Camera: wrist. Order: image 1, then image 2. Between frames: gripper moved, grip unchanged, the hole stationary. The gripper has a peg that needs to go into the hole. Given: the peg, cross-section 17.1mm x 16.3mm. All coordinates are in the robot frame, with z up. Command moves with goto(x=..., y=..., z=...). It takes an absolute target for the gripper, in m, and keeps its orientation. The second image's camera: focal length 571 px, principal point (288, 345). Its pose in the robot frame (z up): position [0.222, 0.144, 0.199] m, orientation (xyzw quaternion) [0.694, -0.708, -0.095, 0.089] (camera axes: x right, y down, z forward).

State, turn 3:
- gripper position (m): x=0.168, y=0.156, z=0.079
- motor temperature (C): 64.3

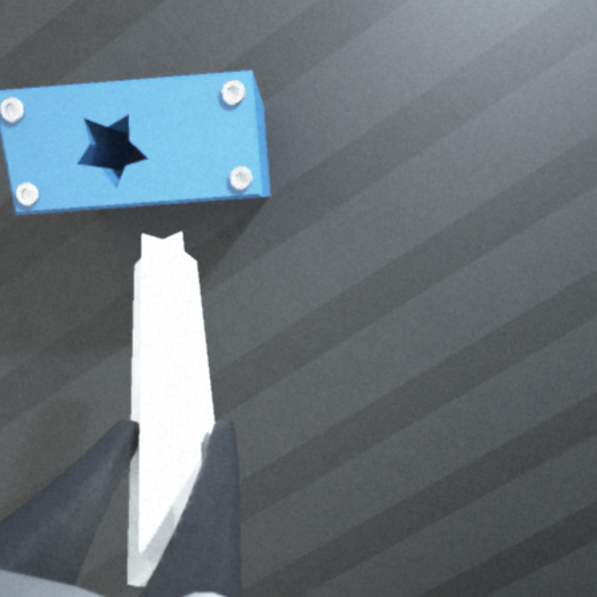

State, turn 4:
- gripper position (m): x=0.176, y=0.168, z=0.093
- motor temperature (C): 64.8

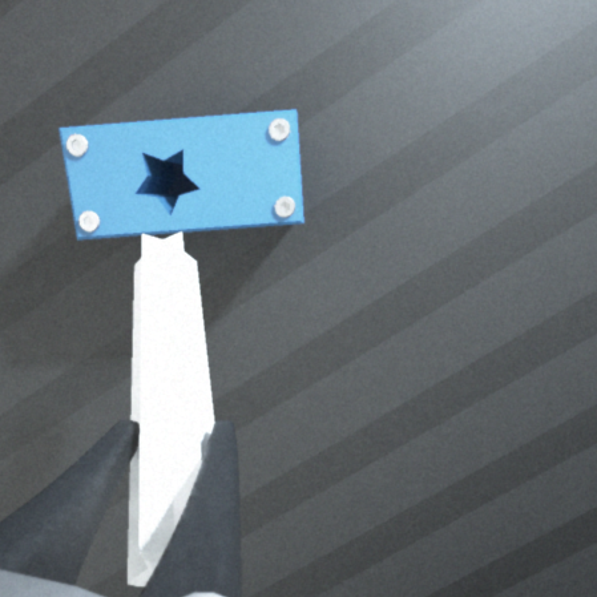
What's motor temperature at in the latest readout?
64.8 C
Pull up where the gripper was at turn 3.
x=0.168, y=0.156, z=0.079
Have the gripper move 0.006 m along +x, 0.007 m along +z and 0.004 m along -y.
goto(x=0.182, y=0.164, z=0.100)
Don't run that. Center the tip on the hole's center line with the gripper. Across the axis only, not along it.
goto(x=0.196, y=0.170, z=0.093)
